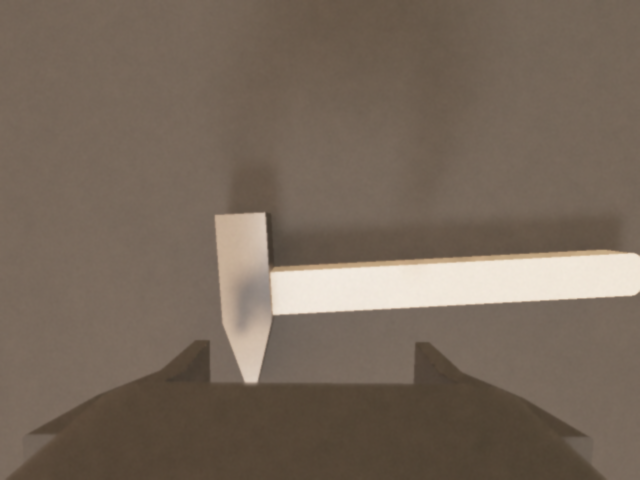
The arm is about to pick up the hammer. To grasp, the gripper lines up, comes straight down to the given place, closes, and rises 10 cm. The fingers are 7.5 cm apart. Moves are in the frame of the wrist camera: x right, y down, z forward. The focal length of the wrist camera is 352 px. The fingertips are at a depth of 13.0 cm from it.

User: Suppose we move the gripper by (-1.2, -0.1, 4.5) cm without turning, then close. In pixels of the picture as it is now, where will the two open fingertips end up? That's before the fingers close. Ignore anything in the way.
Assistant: (215, 332) and (366, 333)

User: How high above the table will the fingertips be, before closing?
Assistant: 0.9 cm

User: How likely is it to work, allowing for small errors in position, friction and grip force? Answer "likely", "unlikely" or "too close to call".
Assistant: likely
